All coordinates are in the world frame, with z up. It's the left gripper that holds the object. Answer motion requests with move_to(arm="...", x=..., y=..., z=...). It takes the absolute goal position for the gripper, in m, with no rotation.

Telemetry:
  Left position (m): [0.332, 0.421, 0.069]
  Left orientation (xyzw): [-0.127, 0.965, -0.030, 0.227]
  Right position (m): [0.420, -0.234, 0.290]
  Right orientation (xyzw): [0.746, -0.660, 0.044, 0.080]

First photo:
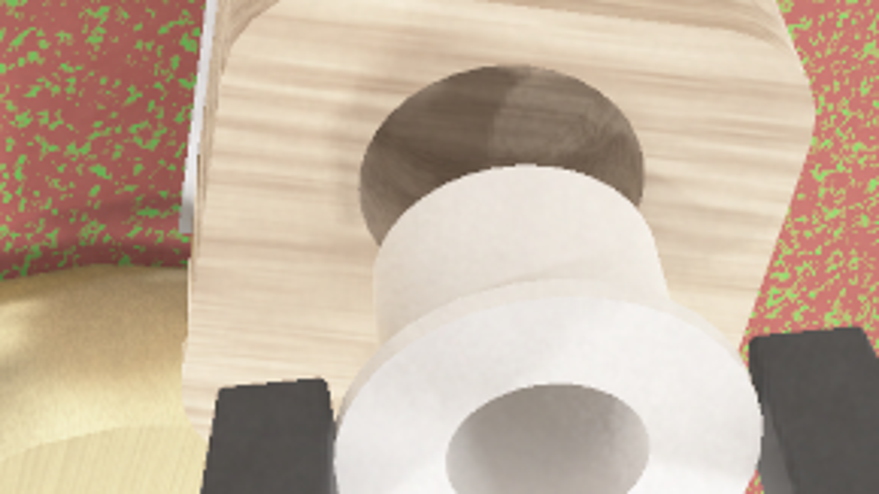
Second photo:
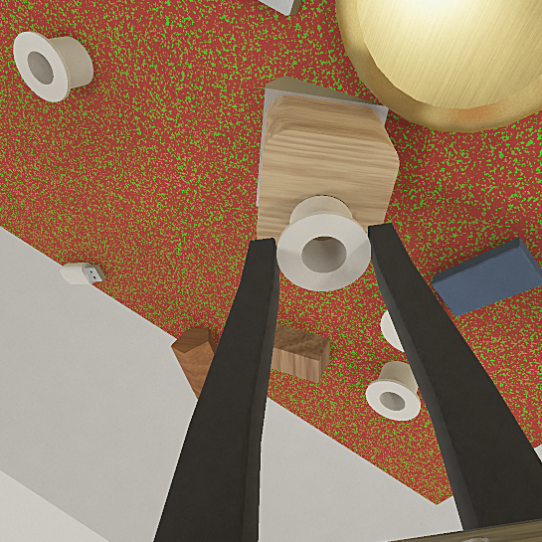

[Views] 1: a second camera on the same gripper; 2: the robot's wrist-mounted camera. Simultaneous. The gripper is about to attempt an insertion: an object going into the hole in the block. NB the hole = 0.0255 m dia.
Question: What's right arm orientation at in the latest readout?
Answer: [0.746, -0.660, 0.044, 0.080]
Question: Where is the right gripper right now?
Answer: [0.420, -0.234, 0.290]
